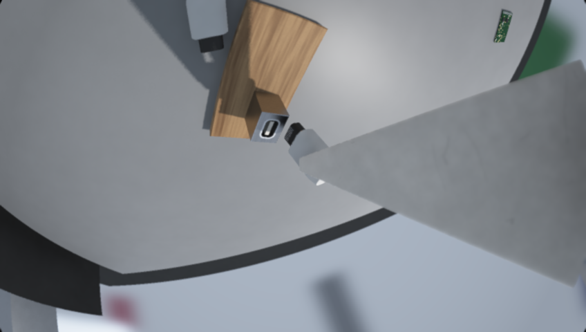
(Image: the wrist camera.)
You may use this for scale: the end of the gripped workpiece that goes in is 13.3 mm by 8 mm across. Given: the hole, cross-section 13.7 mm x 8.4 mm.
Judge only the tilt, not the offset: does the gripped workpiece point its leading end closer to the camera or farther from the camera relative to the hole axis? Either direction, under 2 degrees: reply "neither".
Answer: Closer
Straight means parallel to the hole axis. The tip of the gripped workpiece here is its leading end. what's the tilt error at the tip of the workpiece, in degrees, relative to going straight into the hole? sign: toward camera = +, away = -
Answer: +10.2°
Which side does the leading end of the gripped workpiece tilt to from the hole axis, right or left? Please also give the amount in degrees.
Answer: Left, 12.8 degrees
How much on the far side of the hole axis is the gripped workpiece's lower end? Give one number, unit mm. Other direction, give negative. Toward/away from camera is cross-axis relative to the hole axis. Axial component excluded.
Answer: 3.1
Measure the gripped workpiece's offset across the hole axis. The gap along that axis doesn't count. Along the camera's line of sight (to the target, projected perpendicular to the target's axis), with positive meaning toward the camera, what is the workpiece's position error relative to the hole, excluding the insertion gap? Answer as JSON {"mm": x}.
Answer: {"mm": -3.1}
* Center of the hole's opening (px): [269, 129]
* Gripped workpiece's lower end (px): [291, 130]
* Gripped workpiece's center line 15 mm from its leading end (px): [306, 148]
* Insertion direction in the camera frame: [-0.32, -0.76, 0.56]
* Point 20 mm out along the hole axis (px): [278, 152]
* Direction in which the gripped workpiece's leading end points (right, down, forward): [-0.55, -0.73, 0.40]
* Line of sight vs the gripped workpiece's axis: 58.6 degrees
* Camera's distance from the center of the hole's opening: 12.8 cm
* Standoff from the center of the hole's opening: 5.7 mm
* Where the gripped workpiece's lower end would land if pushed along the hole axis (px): [289, 124]
